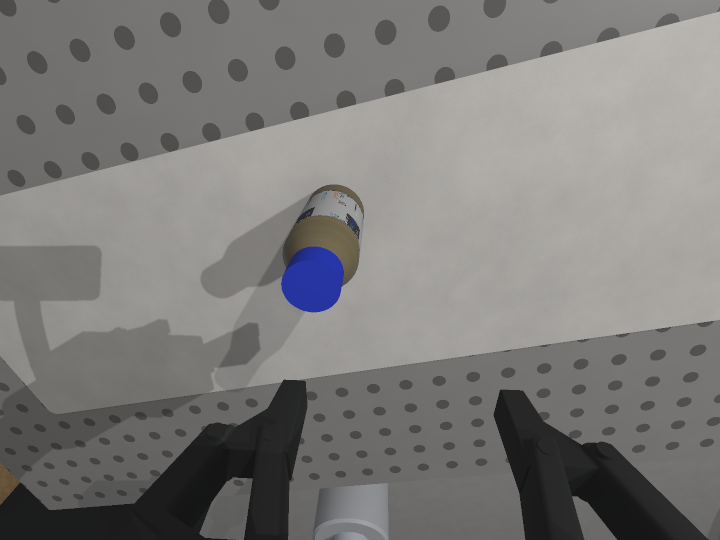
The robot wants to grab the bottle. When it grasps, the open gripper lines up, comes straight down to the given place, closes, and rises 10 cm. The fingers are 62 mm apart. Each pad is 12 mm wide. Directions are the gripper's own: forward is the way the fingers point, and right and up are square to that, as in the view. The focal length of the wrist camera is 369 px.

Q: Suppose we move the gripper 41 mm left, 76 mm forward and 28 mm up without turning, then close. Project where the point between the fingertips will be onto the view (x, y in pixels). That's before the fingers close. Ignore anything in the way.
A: (311, 228)

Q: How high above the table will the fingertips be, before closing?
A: 86 mm

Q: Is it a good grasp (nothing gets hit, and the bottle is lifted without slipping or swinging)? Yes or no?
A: No
